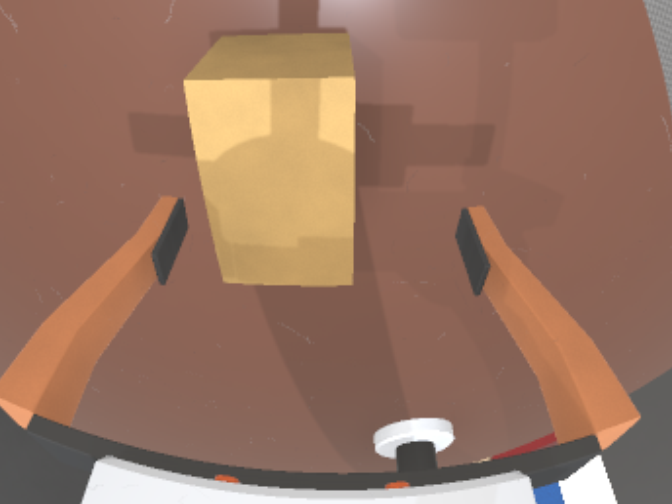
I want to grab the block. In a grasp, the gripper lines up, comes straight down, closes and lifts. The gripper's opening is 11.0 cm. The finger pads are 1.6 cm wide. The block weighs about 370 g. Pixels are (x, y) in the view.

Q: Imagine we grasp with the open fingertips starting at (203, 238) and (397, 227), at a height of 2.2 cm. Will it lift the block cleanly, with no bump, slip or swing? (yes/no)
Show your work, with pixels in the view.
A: Way in: clear.
The fingers overlap it by 3.8 cm from their tips.
Width at the pads: 6.3 cm
Once gripped, the pads press on it head-on.
Weight: about 370 g
Center of mass: (284, 161), 5.2 cm horizontally from the middle of where it's gripped
The pads can hold that.
Answer: yes
